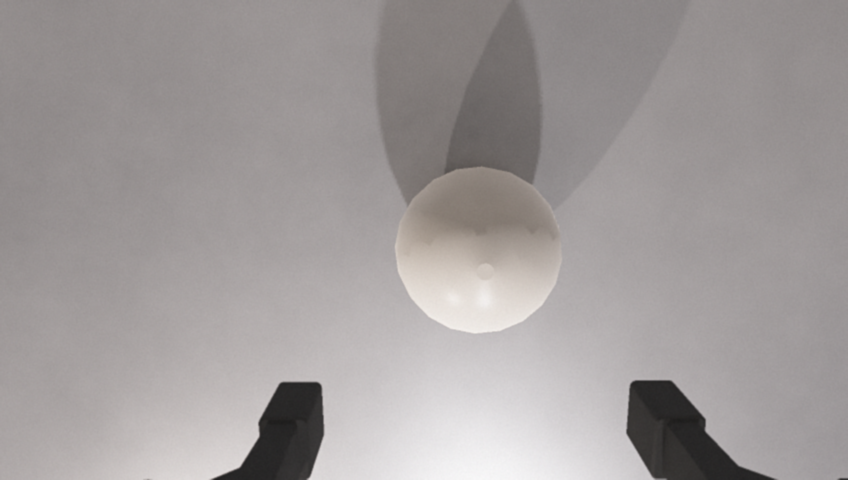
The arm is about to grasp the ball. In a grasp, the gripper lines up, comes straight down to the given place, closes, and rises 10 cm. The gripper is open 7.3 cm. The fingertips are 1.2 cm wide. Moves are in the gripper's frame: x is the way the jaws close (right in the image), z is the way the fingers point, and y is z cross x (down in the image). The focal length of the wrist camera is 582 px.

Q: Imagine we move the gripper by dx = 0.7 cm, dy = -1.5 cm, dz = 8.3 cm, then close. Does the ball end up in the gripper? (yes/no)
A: no
